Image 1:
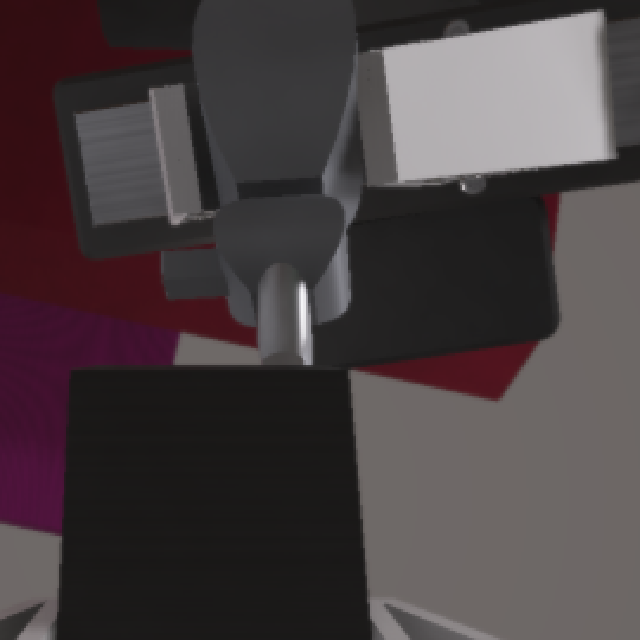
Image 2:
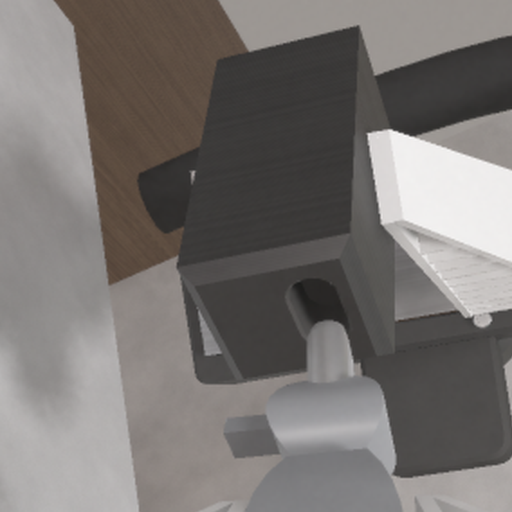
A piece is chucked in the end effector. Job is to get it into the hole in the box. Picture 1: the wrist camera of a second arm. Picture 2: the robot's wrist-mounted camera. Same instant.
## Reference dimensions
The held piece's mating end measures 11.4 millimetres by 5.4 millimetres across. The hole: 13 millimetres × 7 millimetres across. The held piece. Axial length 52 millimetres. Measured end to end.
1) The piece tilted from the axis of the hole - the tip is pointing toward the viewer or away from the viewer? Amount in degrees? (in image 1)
8° away

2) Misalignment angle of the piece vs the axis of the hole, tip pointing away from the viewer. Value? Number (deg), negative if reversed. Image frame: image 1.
+8

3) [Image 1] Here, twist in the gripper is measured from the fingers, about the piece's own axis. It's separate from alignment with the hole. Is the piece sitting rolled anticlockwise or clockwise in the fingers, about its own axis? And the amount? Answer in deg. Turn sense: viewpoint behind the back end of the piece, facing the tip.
8° anticlockwise

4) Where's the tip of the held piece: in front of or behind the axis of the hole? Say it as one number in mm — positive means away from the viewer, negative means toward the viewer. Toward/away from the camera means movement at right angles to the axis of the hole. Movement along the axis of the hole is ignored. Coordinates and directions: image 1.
+5.3

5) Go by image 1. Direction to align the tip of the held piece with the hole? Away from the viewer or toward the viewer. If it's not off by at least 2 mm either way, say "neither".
Toward

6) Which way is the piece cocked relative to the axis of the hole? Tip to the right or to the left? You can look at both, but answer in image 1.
Left

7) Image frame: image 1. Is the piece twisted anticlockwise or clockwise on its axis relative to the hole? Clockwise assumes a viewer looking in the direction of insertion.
Clockwise

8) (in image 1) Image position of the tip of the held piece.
(285, 374)

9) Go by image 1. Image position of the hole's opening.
(256, 432)

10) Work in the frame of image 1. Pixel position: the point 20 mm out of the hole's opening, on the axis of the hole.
(251, 281)

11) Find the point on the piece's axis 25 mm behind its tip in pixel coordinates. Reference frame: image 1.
(283, 185)

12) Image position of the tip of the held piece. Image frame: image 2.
(330, 342)

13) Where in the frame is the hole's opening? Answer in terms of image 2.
(319, 313)

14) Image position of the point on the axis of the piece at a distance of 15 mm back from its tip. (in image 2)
(333, 438)

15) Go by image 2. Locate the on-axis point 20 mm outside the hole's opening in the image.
(312, 420)

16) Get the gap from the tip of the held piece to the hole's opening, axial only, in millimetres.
11.2

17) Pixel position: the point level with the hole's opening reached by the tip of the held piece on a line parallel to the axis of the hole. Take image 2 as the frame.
(333, 284)

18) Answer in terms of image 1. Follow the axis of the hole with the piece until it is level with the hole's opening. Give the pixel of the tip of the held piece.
(290, 460)
